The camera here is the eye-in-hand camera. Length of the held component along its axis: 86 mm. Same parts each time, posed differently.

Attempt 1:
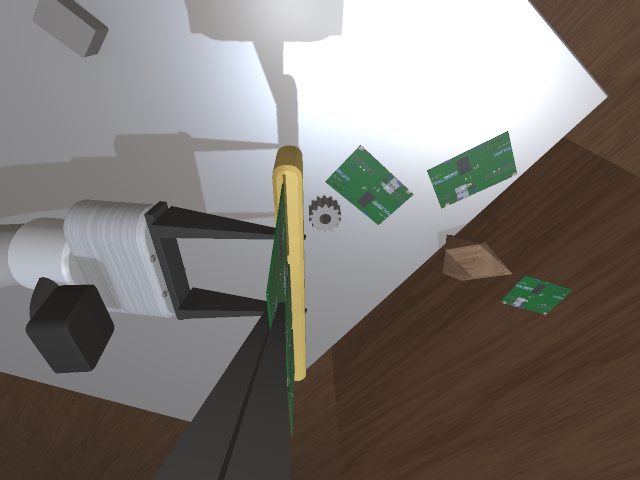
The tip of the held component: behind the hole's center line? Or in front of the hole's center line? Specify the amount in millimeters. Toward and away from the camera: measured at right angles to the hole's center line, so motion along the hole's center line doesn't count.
0.0 mm
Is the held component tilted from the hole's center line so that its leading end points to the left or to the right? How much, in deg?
0.0 deg
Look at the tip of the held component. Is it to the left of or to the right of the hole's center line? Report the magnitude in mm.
0.0 mm
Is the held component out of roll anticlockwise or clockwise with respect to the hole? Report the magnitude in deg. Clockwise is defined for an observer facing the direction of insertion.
0.0 deg
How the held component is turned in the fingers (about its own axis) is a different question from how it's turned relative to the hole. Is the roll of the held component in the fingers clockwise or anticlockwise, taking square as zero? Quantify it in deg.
0.0 deg
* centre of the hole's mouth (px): (286, 218)
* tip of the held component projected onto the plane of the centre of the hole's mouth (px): (286, 218)
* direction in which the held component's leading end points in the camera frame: [-0.04, -0.56, 0.83]

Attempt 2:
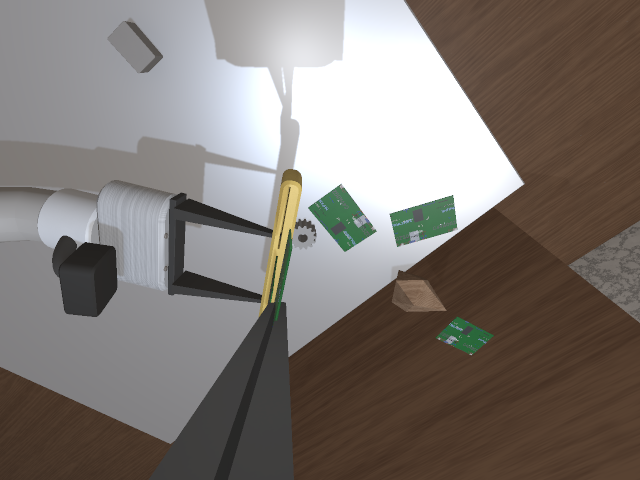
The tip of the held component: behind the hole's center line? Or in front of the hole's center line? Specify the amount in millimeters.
1.9 mm behind
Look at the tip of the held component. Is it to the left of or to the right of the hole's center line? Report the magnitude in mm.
2.1 mm right
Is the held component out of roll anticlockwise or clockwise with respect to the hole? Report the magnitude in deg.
1.5 deg clockwise
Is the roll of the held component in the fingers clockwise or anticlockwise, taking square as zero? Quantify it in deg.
12.6 deg clockwise
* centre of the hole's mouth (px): (283, 219)
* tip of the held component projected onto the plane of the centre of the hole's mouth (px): (286, 221)
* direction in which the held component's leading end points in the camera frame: [-0.10, -0.13, 0.99]

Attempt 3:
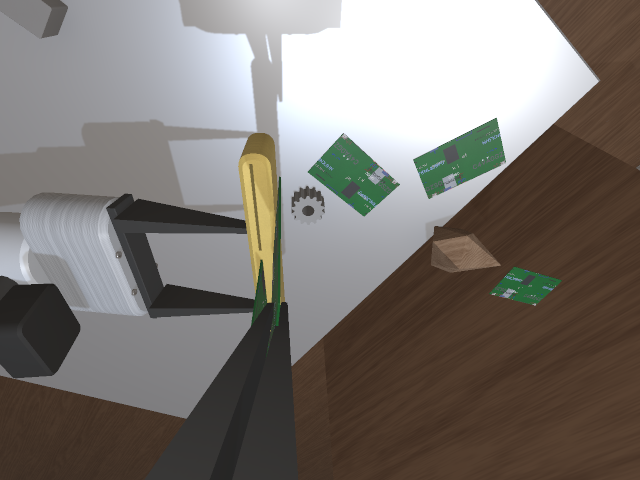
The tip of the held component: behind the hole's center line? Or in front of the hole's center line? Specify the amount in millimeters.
2.1 mm behind
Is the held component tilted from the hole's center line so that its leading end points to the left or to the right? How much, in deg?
2.8 deg left
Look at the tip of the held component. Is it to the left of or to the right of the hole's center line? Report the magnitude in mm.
12.0 mm right
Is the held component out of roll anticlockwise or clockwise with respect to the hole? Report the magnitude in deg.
7.3 deg clockwise
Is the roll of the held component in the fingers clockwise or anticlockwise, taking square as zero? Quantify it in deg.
7.4 deg clockwise
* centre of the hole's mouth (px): (255, 211)
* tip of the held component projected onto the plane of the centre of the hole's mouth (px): (276, 217)
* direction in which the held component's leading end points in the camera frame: [-0.10, -0.62, 0.78]

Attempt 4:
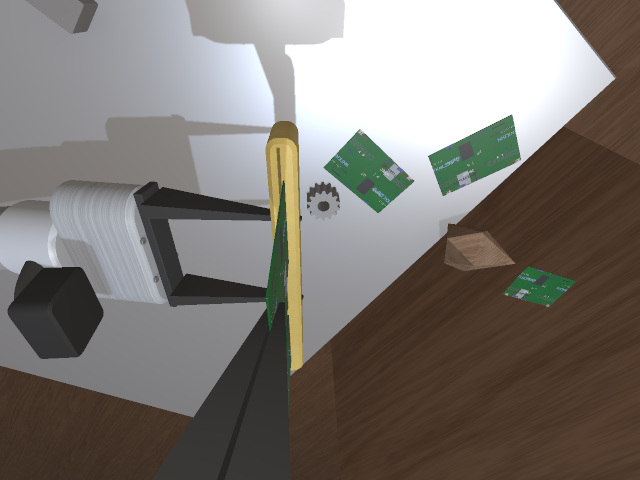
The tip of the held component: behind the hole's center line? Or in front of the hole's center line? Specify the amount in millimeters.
12.6 mm behind
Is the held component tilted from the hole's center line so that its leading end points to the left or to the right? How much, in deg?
0.2 deg right
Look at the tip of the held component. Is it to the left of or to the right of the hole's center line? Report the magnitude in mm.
5.0 mm right
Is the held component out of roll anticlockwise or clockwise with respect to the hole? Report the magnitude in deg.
0.0 deg
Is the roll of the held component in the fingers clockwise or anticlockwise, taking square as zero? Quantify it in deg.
0.0 deg
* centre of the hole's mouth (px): (280, 195)
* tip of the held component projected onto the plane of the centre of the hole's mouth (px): (287, 216)
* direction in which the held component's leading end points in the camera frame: [-0.03, -0.58, 0.81]

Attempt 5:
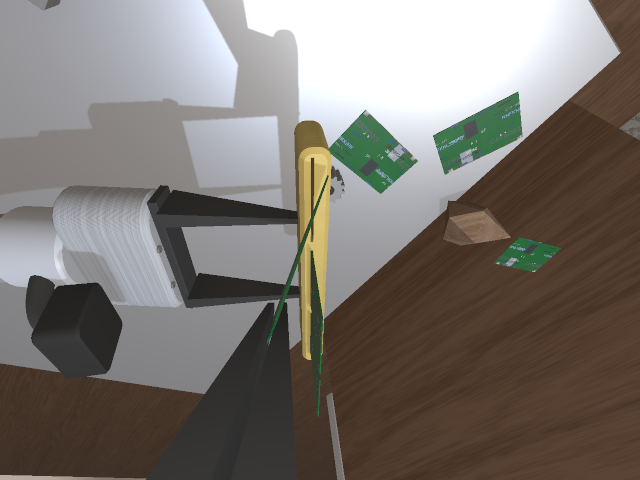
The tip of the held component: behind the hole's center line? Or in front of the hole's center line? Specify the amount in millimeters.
4.2 mm behind
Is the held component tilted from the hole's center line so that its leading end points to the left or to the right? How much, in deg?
18.8 deg right
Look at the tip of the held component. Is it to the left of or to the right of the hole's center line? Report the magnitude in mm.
0.7 mm left
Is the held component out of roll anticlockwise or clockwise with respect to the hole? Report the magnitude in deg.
16.5 deg clockwise
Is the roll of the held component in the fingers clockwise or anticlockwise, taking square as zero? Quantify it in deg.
16.6 deg clockwise
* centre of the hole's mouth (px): (312, 204)
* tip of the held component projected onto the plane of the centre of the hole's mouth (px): (312, 210)
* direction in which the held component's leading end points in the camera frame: [0.20, -0.67, 0.72]

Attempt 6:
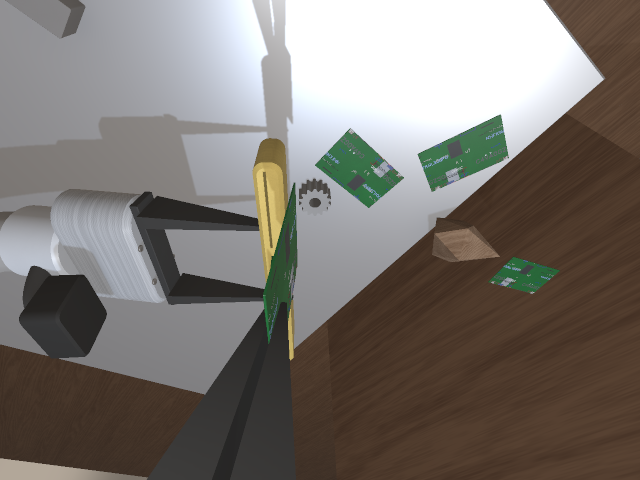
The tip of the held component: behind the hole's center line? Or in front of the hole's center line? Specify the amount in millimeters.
3.4 mm in front
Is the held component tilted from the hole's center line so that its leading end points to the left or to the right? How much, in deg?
5.3 deg right
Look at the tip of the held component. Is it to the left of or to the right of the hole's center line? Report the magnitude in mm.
16.8 mm right
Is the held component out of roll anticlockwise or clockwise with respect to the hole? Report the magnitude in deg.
0.0 deg
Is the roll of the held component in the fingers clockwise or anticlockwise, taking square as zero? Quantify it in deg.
0.2 deg clockwise
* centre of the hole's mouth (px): (268, 213)
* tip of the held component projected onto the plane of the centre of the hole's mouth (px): (296, 211)
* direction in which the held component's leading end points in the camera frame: [0.04, -0.56, 0.82]

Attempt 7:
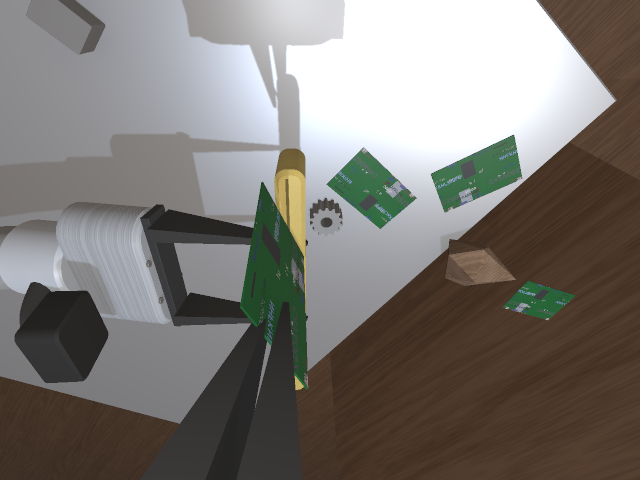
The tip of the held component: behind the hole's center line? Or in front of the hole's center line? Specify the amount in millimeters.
2.5 mm in front
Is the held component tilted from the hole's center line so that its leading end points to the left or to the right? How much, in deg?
1.9 deg left
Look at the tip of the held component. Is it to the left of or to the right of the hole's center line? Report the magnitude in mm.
2.3 mm left
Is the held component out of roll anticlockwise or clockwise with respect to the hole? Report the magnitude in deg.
22.7 deg anticlockwise
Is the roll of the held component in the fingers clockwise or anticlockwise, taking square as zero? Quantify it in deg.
22.1 deg anticlockwise
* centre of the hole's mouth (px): (288, 224)
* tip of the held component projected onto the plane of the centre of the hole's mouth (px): (284, 219)
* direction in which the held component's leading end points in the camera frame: [-0.06, -0.61, 0.79]

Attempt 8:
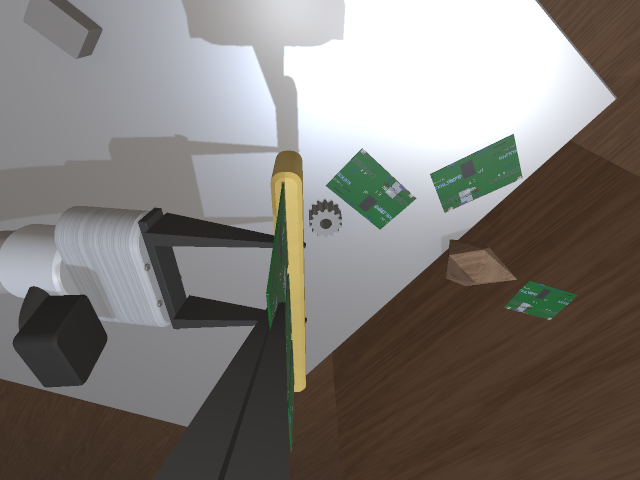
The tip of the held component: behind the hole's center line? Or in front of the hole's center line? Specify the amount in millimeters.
0.1 mm behind
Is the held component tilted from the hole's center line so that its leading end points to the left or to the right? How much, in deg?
0.0 deg
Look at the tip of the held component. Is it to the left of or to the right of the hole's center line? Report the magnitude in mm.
0.0 mm
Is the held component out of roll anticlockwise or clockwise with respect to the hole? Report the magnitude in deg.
0.0 deg
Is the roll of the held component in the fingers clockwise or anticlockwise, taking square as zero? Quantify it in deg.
0.0 deg
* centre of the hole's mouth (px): (285, 226)
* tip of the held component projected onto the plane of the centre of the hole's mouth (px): (285, 227)
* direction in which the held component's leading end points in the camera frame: [-0.04, -0.56, 0.83]
